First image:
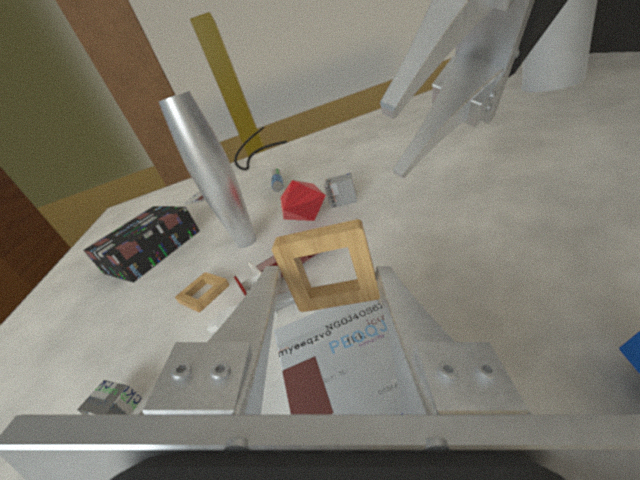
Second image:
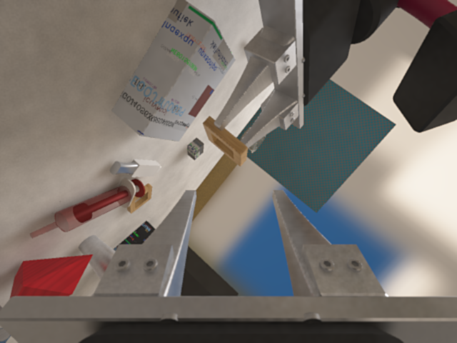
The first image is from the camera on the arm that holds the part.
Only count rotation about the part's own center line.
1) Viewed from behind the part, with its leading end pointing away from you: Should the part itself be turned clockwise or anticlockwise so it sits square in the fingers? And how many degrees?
17° clockwise

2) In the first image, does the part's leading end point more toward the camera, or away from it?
away
